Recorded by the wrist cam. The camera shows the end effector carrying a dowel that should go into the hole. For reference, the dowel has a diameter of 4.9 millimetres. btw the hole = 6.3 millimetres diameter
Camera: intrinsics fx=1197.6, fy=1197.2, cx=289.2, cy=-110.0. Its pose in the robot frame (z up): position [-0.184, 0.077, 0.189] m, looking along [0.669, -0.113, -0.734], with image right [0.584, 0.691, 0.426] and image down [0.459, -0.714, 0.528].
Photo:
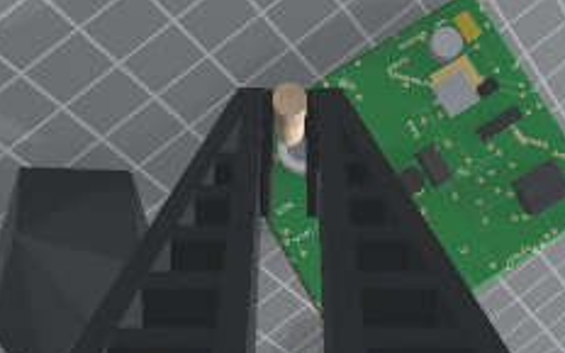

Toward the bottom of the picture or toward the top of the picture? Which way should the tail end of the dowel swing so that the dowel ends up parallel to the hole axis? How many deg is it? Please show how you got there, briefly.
Leading end at (289, 132)
50 mm back along its center line: (289, 103)
If it were straight, that would be at (289, 103)
The difference has a component of 0.0 px toward the bottom of the picture
At about 6.9 px/mm, that's 0.0 / 6.9 = 0.0 mm
Its tail end leans asin(0.0 / 50) = 0° that way
So: 0°
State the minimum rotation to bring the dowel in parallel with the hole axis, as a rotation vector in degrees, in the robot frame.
[0, 0, 0]
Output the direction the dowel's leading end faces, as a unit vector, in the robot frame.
[0.77, -0.31, -0.56]
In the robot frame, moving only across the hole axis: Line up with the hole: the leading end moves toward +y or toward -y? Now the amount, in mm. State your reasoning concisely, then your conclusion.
Move to the right ≈ 2.6 mm, along [0.58, 0.69, 0.43]
Move toward the bottom of the picture ≈ 0.1 mm, along [0.25, -0.65, 0.71]
y: 2.6 × 0.69 + 0.1 × -0.65 = 1.7 mm
So: +y, 1.7 mm
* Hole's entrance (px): (301, 146)
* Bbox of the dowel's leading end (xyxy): [276, 119, 302, 145]
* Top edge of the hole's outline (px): (301, 131)
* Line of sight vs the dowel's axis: 5°
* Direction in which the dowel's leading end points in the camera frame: [0.00, 0.28, 0.96]
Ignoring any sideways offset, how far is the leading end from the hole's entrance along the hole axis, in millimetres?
Can't tell exactly from nearly end-on: about 11 to 39 mm. A side view would settle it.
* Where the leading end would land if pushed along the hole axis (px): (289, 146)
